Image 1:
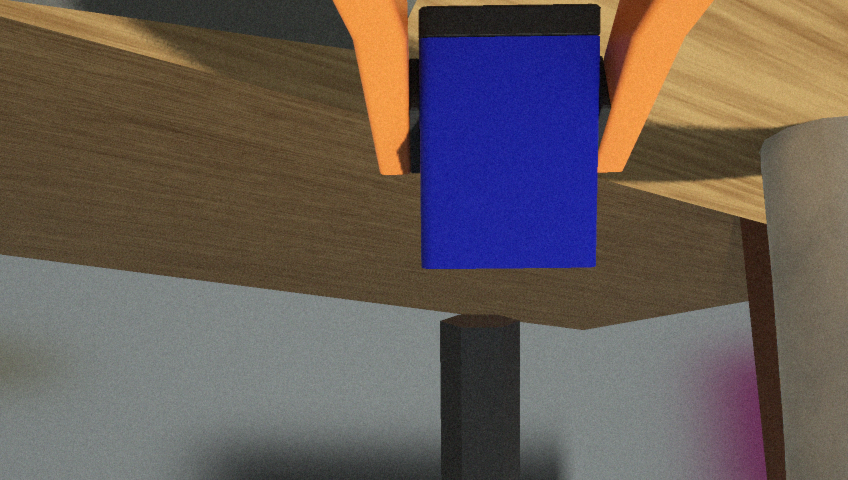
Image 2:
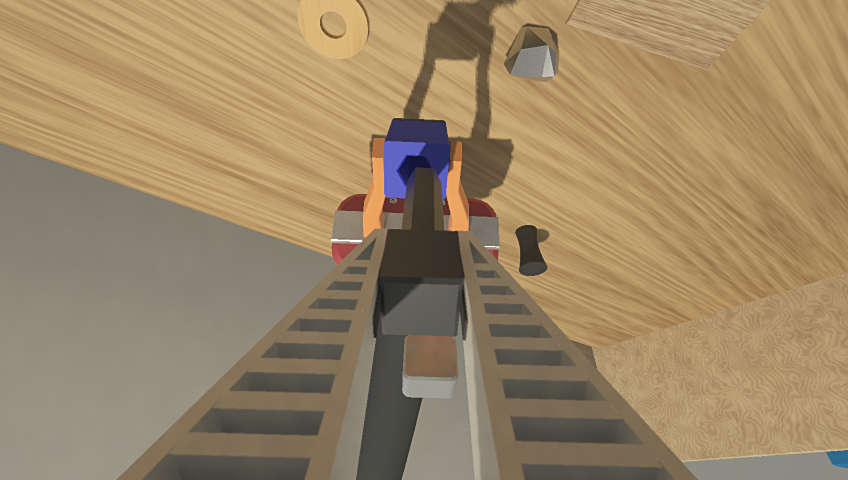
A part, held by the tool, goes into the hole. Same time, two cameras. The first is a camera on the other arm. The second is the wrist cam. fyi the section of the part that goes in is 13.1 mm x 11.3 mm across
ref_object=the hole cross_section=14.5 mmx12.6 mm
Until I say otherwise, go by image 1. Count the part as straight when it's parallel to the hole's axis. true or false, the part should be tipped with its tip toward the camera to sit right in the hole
true
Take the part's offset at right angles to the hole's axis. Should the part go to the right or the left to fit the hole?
It should go to the right.
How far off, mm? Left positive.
4 mm
